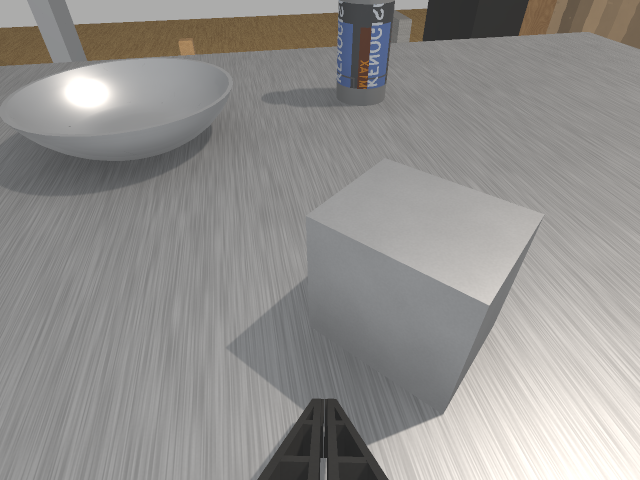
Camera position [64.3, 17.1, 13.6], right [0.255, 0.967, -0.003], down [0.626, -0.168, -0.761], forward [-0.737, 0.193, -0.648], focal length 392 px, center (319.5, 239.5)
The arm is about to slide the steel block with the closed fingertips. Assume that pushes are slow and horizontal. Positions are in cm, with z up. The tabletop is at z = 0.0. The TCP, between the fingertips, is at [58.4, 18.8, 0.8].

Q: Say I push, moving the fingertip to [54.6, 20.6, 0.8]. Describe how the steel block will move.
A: It slides, and turns clockwise by about 15° (seen from above).

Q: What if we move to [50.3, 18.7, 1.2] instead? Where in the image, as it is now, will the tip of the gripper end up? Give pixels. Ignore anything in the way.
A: [277, 248]

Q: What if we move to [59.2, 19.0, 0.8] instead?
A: [337, 436]

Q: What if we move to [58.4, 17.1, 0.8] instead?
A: [273, 426]

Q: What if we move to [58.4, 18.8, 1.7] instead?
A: [324, 400]
